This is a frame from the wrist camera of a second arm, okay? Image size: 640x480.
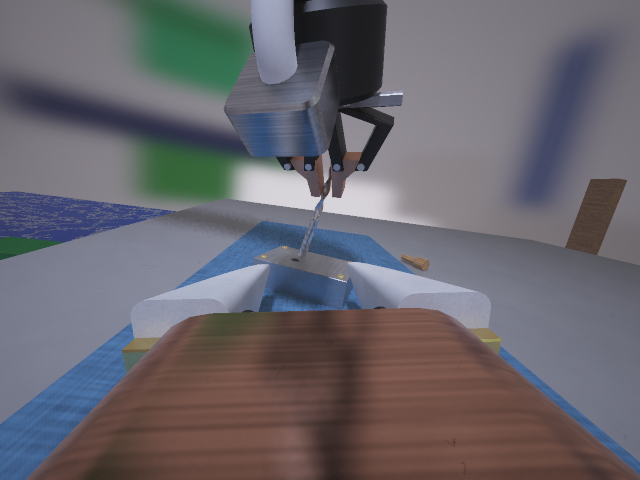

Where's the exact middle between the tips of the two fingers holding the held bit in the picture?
(328, 192)

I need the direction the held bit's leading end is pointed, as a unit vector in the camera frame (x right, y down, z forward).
[-0.33, 0.91, 0.25]

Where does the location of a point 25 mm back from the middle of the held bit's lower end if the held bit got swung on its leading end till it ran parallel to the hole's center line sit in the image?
(305, 225)

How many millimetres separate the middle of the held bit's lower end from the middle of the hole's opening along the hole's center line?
1.7 mm

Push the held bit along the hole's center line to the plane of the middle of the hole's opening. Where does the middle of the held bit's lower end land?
(301, 258)

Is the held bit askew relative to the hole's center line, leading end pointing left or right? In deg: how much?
11 deg left

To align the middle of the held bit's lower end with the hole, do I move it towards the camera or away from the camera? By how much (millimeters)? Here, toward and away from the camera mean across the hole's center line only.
Unclear from this view: probably between 10.0 mm towards and 1.0 mm away. A closer look or another angle would help.

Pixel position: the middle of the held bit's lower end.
(301, 256)

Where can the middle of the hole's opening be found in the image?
(295, 259)
